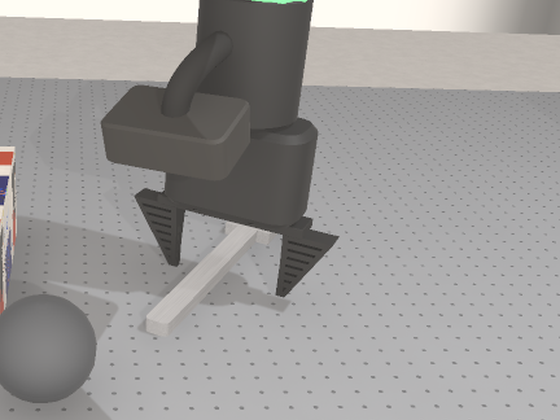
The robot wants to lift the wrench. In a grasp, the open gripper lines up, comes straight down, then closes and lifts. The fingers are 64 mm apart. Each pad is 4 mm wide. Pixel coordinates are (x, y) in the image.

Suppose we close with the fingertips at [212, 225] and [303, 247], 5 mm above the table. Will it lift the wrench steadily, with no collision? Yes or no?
Yes
